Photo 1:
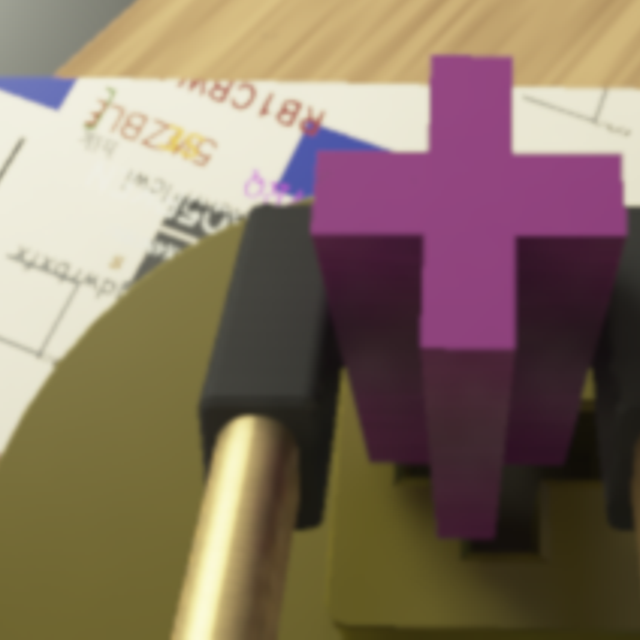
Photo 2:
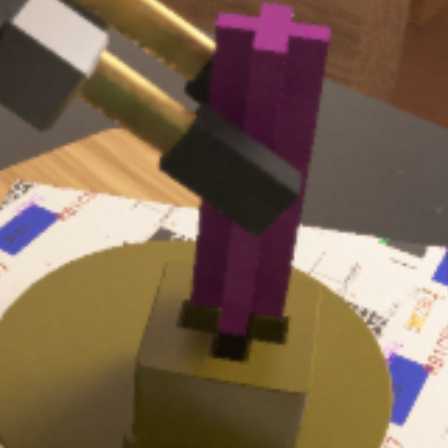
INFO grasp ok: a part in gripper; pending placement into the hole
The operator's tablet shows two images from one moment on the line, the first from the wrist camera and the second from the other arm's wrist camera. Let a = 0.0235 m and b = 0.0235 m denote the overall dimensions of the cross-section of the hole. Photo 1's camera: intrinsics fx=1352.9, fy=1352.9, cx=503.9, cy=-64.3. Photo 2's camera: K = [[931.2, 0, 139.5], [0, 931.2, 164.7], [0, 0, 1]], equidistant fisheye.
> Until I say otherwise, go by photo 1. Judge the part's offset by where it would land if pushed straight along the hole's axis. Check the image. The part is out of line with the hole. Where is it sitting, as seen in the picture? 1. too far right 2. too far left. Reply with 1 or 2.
2
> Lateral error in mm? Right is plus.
-4.6 mm
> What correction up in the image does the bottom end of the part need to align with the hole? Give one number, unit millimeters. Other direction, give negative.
-0.2
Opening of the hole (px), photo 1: [506, 441]
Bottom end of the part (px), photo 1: [466, 435]
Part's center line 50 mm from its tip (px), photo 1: [468, 289]
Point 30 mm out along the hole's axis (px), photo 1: [515, 367]
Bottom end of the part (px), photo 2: [237, 302]
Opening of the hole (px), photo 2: [233, 322]
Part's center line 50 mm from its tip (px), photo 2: [262, 118]
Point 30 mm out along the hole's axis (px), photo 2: [248, 218]
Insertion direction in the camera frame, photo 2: [-0.04, 0.83, 0.55]
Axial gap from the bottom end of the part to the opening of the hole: 2.2 mm
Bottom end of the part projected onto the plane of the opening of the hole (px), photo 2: [236, 309]
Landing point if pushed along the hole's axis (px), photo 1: [466, 440]
